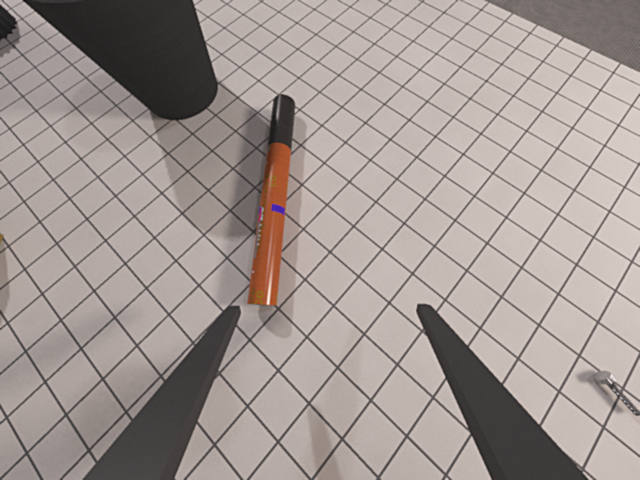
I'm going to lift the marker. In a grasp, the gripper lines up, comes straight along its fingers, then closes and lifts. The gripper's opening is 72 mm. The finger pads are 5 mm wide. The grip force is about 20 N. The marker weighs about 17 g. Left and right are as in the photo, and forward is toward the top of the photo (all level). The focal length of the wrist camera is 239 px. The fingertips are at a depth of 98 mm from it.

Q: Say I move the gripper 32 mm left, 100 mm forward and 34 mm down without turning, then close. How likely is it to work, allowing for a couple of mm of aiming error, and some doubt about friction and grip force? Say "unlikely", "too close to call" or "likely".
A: likely

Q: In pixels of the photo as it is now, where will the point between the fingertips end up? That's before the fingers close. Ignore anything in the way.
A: [278, 154]

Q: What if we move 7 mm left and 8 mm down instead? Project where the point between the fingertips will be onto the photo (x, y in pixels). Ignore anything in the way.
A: [312, 308]

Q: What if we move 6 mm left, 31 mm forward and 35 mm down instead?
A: [316, 254]

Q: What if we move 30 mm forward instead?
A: [327, 237]

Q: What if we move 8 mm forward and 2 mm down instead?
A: [327, 289]
